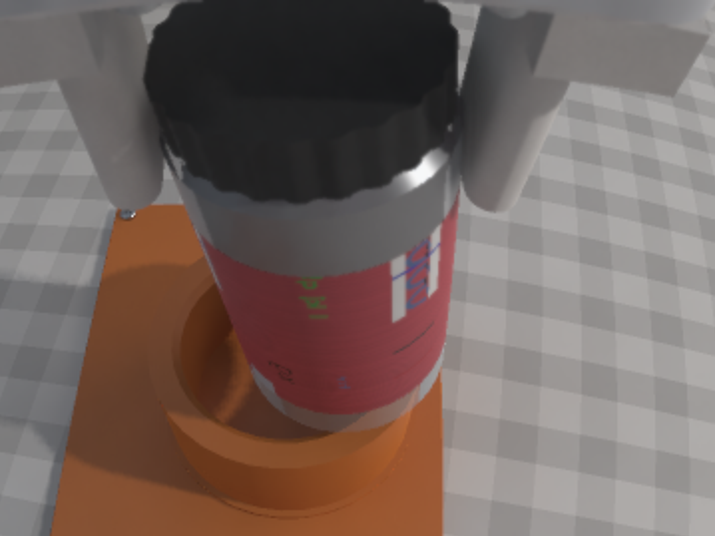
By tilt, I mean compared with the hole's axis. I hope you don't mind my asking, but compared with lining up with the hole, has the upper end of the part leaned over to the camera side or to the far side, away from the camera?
Camera side

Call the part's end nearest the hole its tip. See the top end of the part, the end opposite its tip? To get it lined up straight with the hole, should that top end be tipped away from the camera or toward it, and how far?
Away from the camera, 2 degrees.

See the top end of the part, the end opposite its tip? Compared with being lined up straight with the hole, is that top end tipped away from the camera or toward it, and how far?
Toward the camera, 2 degrees.

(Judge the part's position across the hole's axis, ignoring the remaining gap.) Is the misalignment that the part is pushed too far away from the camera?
No

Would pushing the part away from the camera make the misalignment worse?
No

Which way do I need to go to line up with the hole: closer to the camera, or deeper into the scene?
Deeper into the scene.

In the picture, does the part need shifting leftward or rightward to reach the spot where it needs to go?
It needs shifting leftward.

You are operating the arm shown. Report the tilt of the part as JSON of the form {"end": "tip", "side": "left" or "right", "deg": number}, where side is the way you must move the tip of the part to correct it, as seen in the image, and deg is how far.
{"end": "tip", "side": "left", "deg": 5}
